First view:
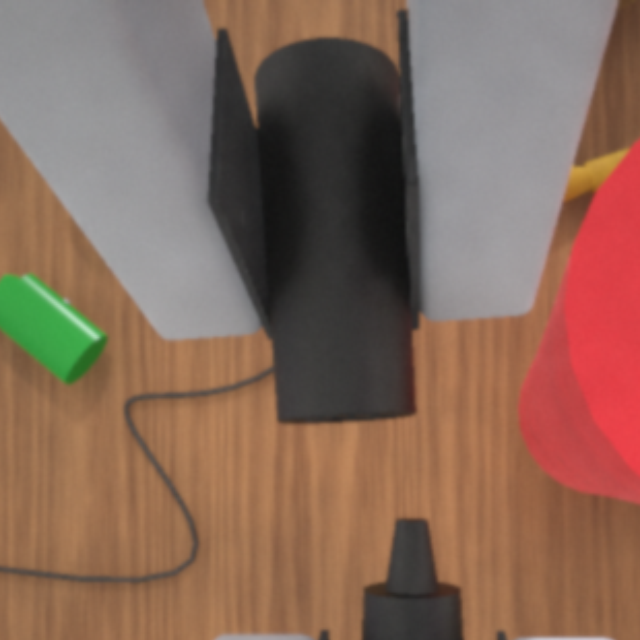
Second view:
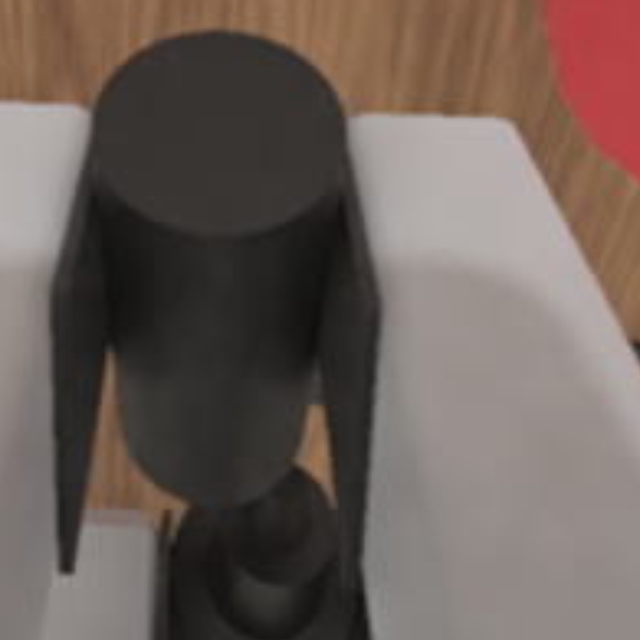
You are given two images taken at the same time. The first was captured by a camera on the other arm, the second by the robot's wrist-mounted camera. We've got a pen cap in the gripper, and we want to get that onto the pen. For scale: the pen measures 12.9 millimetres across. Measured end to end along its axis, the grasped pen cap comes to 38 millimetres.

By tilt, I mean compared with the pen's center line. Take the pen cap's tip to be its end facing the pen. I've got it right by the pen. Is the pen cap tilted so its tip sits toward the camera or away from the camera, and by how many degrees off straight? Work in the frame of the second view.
Tip away from the camera, 2°
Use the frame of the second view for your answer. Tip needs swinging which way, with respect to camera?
Toward the camera.
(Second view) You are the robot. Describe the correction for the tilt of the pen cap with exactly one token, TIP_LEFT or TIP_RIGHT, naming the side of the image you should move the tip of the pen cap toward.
TIP_LEFT
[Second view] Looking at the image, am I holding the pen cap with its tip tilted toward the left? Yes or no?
No
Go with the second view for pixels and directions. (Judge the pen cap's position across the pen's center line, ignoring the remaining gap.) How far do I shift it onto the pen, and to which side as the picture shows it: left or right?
8 mm to the right
